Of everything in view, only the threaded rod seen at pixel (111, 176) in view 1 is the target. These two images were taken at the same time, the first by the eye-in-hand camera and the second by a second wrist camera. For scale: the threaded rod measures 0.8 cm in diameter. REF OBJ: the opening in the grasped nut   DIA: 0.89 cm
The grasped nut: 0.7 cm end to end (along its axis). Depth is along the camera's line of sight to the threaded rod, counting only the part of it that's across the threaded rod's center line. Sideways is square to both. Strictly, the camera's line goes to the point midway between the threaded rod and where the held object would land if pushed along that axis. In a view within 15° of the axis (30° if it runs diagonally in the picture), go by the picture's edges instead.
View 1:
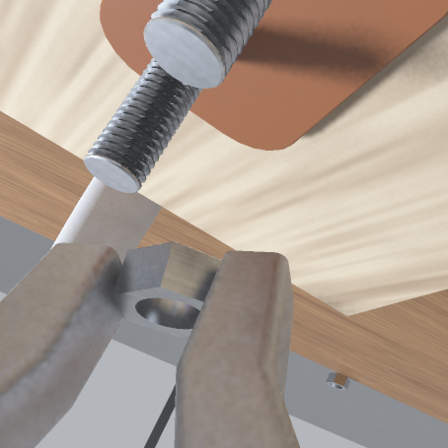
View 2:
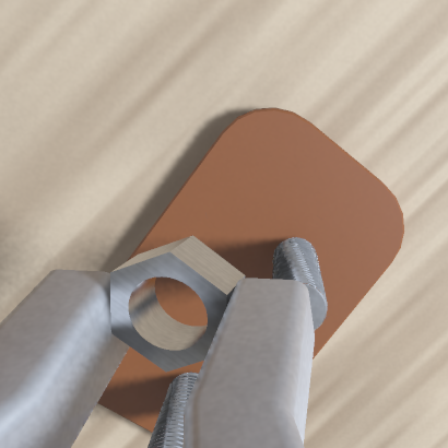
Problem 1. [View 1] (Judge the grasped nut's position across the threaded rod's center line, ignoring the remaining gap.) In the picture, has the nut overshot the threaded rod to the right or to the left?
It has overshot to the right.
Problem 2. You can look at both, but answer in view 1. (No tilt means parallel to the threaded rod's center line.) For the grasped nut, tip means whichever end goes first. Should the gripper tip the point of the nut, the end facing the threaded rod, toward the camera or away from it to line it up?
Toward the camera
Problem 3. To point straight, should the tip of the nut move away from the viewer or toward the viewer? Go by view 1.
toward
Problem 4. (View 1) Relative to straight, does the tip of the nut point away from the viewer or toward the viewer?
away
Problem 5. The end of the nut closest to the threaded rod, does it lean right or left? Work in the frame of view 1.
It leans left.
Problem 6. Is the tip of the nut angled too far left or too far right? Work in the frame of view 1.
Too far left
